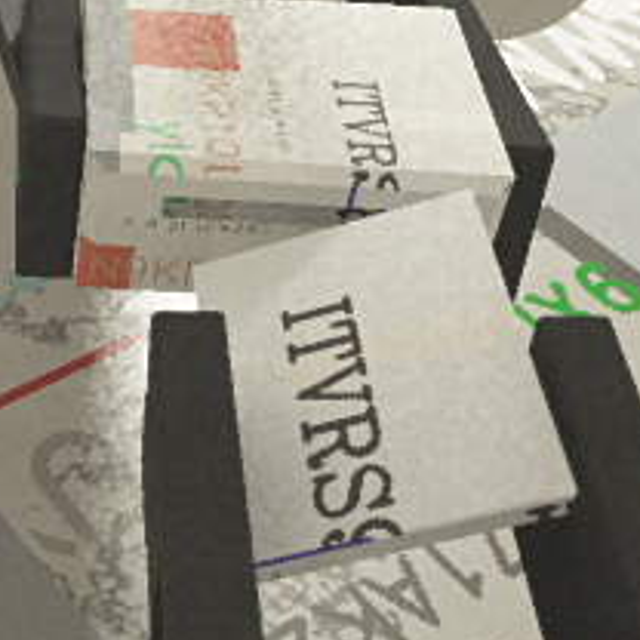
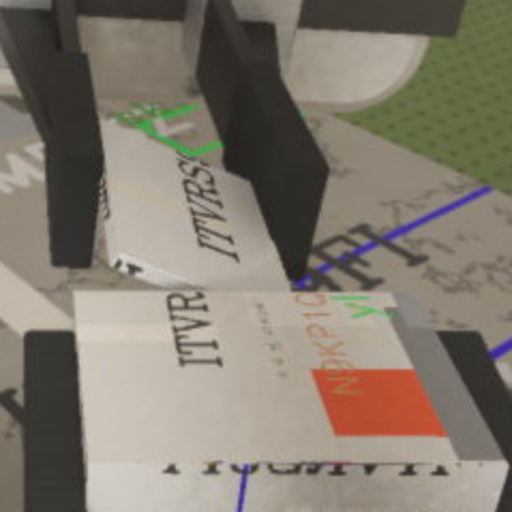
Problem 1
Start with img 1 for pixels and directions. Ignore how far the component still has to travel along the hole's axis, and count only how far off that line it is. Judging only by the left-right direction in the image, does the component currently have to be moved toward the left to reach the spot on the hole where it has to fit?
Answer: Yes
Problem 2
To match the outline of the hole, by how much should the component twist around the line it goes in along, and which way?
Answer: Clockwise, 25.6°.
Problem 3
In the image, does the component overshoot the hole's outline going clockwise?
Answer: No.
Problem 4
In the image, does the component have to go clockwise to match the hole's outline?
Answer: Yes.
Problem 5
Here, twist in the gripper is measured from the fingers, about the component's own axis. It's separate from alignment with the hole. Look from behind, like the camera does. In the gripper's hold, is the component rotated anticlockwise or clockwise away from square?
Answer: It's rotated anticlockwise by 21.7 degrees.
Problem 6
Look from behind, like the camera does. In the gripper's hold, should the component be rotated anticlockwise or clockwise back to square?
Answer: It should be rotated clockwise by 21.7 degrees.
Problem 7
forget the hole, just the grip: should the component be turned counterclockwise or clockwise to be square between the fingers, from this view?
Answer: clockwise
